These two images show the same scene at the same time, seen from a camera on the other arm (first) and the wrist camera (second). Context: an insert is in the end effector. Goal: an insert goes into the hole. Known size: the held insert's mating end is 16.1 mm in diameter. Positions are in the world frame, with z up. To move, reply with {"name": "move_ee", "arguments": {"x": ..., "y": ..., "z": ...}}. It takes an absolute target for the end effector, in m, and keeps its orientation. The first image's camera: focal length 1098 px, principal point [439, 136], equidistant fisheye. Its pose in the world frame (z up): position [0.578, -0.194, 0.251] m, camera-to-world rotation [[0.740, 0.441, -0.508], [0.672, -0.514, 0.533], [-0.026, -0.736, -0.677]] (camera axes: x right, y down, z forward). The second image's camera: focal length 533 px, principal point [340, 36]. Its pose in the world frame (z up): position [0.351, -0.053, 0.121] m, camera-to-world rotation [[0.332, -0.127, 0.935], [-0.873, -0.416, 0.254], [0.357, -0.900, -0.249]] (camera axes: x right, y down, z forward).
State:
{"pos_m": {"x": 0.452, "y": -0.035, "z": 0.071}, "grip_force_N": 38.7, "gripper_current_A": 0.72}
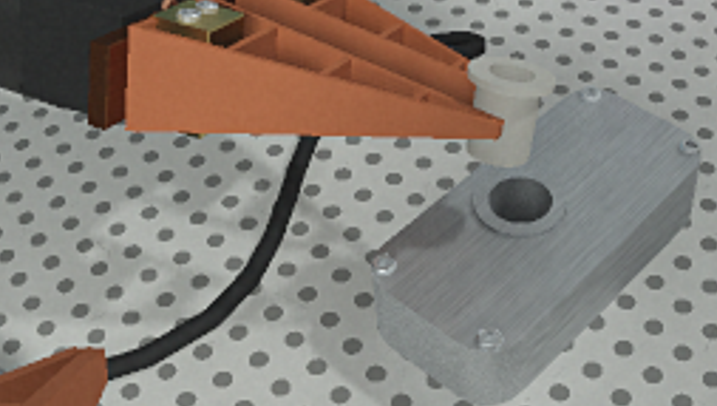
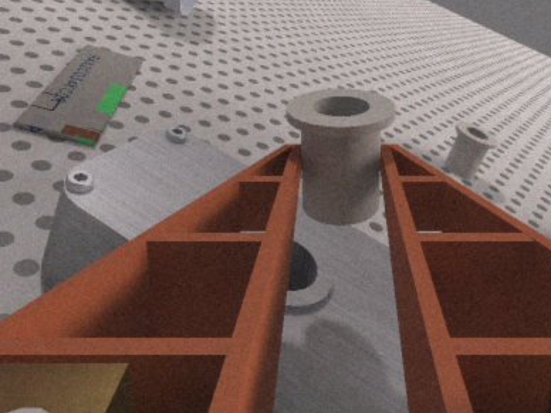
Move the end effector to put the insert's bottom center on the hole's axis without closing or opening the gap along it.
{"name": "move_ee", "arguments": {"x": 0.454, "y": -0.028, "z": 0.071}}
